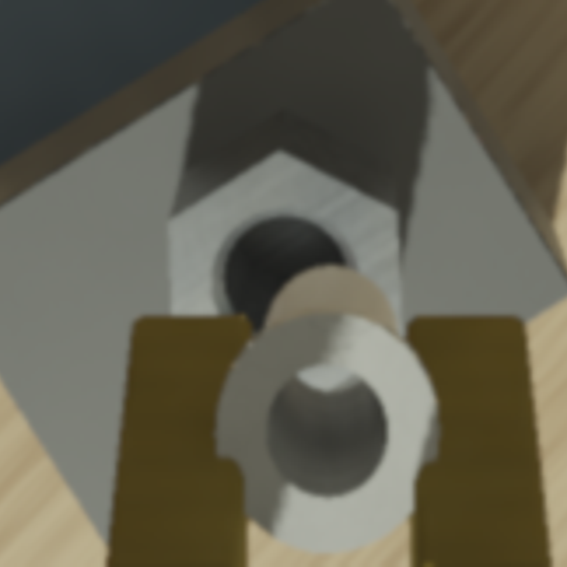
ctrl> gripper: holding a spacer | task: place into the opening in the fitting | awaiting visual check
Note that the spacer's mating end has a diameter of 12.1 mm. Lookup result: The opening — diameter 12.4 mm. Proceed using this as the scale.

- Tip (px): [331, 337]
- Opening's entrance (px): [285, 282]
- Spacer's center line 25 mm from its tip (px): [327, 417]
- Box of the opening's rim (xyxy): [222, 220, 348, 345]
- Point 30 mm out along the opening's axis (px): [275, 442]
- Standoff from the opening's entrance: 12.3 mm
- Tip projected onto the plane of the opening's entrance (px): [331, 279]
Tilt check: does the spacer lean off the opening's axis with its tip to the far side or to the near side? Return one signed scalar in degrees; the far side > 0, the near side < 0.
+12
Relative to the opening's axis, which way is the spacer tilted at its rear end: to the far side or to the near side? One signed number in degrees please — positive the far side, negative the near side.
-12
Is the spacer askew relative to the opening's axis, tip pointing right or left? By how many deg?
Right, 1 deg
